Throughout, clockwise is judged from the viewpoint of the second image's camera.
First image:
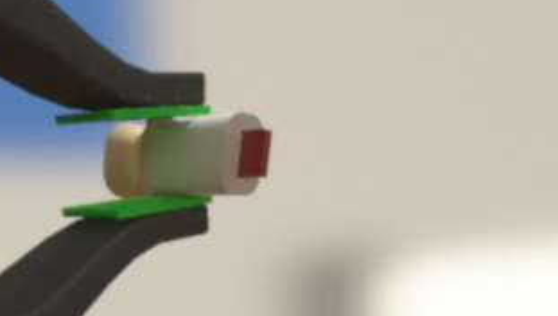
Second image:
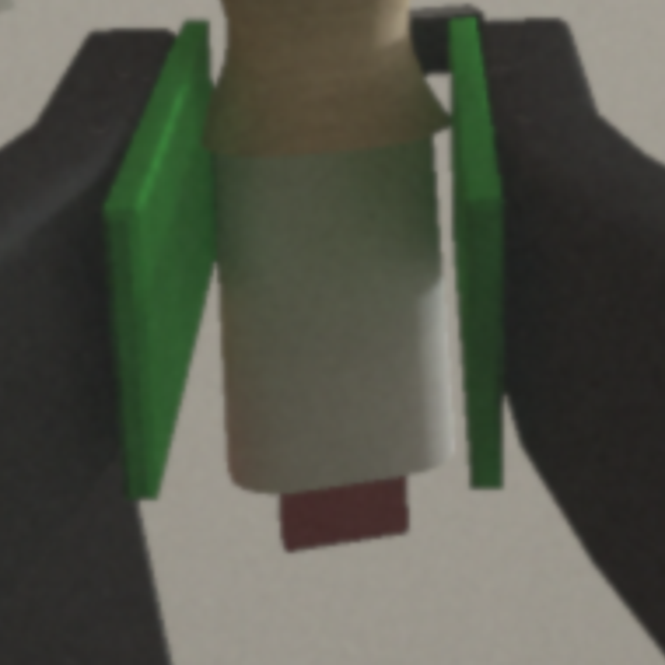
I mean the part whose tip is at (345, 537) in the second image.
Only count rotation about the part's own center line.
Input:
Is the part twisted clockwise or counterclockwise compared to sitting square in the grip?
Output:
counterclockwise
